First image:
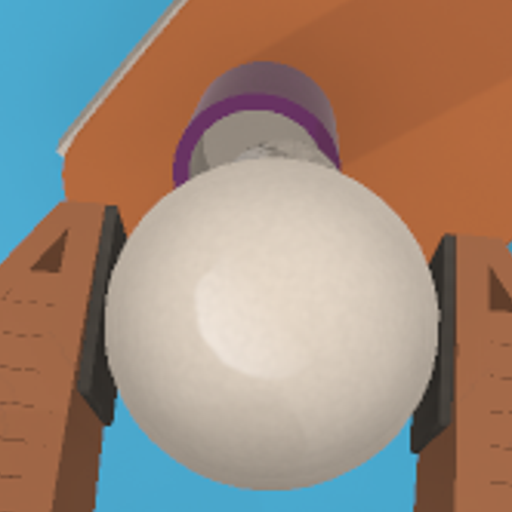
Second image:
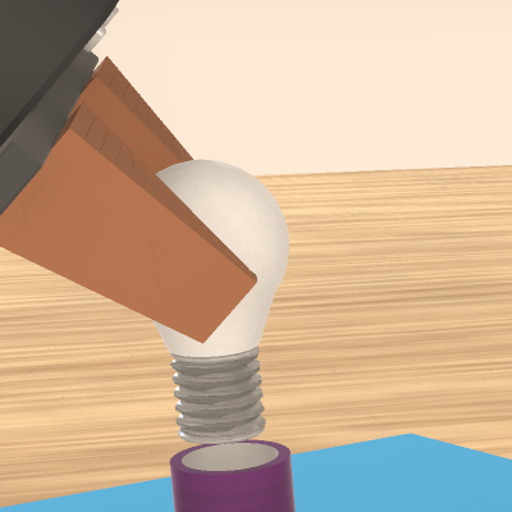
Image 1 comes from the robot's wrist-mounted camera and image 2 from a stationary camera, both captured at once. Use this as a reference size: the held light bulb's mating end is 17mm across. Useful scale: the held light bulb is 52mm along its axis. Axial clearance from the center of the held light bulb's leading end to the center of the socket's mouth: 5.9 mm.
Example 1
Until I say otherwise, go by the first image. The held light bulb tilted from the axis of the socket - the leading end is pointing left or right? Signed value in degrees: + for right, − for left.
0

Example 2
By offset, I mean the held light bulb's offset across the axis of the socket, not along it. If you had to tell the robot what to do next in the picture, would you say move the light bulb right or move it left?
I'd say move it left.

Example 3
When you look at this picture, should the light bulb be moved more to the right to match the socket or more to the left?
left

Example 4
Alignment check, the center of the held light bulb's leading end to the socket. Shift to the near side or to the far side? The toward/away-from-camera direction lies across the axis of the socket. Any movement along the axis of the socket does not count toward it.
near side
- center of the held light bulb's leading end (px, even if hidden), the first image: (282, 198)
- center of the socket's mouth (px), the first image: (256, 175)
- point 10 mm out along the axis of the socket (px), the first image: (252, 199)
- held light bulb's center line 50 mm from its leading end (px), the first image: (264, 401)
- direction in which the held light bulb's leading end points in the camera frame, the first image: [0.08, -0.40, 0.91]
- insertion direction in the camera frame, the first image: [0.08, -0.40, 0.91]
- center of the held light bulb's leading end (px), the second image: (222, 432)
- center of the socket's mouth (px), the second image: (230, 456)
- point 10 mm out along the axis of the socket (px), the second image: (225, 406)
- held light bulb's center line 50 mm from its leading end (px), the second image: (197, 170)
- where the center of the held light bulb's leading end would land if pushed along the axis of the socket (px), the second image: (224, 462)
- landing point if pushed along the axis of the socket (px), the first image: (283, 184)
